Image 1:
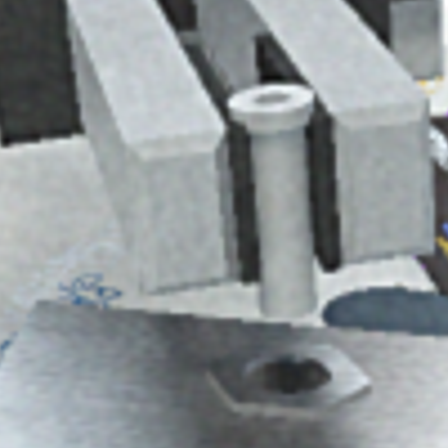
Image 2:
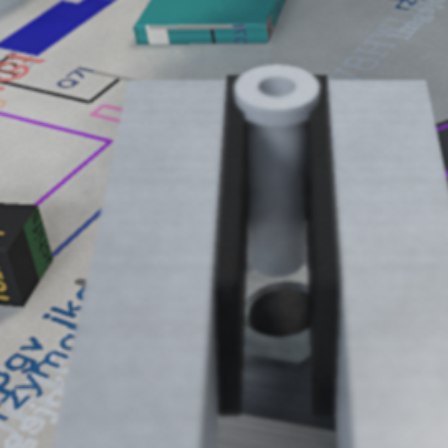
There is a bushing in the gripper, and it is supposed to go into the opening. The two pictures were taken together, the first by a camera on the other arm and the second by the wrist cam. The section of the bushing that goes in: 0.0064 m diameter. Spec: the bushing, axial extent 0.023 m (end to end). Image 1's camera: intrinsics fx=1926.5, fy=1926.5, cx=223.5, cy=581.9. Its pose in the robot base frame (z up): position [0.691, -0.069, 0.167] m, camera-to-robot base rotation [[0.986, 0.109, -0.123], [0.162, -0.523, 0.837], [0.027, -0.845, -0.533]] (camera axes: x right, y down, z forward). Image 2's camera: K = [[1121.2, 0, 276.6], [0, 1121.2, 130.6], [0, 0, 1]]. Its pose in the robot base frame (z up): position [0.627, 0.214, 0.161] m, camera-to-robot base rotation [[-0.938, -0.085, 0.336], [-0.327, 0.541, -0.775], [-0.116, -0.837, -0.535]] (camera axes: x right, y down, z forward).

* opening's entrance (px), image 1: [287, 373]
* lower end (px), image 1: [288, 308]
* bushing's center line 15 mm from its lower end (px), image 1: [277, 175]
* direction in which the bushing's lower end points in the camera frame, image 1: [0.09, 0.85, 0.52]
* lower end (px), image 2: [277, 258]
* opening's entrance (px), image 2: [282, 308]
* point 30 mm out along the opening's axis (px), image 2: [250, 91]
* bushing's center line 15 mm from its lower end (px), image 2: [277, 151]
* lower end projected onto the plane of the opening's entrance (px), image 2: [284, 309]
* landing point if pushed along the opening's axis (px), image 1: [285, 372]
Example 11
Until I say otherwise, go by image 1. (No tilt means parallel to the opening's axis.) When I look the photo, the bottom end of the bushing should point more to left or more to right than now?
left
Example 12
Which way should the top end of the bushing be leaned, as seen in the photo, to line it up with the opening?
Right
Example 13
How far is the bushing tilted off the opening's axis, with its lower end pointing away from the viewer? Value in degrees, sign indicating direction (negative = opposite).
0
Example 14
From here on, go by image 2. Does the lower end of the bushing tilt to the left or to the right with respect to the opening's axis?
left
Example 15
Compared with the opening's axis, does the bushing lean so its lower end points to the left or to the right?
left
